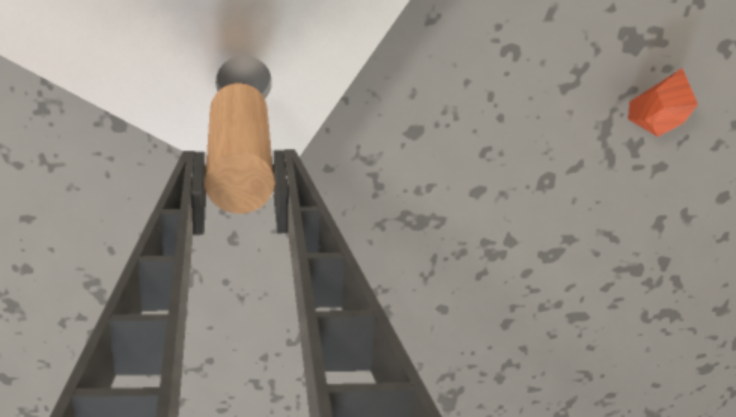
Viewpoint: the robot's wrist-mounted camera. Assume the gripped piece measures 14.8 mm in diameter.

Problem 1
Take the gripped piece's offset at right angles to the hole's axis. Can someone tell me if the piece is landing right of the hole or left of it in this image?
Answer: It's landing left of it.
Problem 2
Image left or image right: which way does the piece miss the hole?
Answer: Image left
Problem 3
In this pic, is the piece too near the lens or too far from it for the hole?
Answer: Too far
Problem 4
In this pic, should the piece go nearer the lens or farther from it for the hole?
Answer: Nearer
